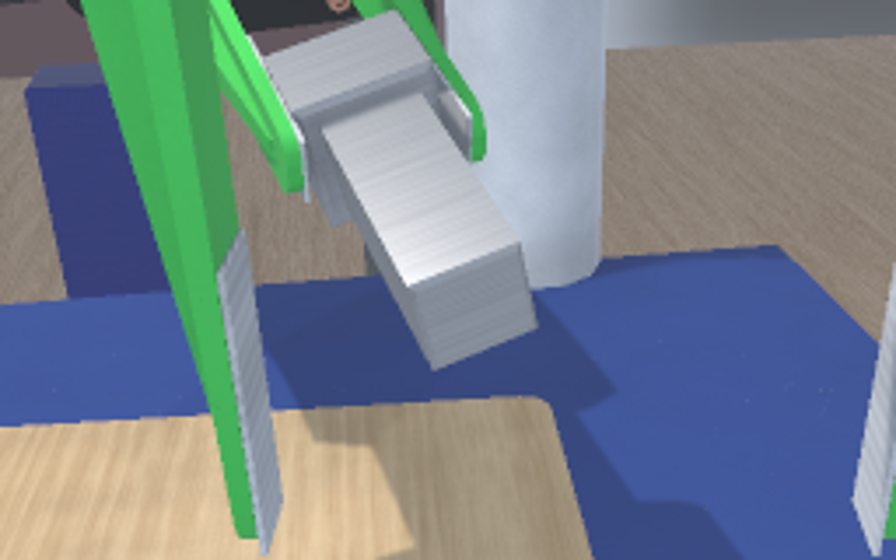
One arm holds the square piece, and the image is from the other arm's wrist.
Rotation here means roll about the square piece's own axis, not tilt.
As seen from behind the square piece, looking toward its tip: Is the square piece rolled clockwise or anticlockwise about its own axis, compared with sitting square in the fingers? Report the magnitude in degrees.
clockwise, 13°

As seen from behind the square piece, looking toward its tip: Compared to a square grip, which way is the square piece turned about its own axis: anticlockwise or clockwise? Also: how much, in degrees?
clockwise, 13°

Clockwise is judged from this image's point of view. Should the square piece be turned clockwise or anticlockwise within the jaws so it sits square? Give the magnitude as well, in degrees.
clockwise, 13°
